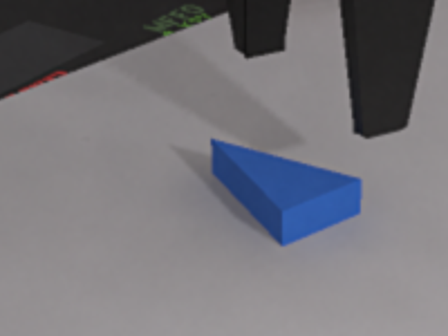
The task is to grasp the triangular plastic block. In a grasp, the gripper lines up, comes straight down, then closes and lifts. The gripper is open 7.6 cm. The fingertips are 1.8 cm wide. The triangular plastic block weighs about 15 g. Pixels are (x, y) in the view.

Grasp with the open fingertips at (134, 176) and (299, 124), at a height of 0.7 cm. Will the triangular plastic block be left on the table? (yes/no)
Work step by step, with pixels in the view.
Way in: clear.
The fingers overlap it by 0.7 cm from their tips.
Width at the pads: 0.3 cm
Once gripped, the pads press on it about 15° from head-on.
Weight: about 15 g
Center of mass: (284, 192), 3.7 cm horizontally from the middle of where it's gripped
The pads can hold that.
Answer: no
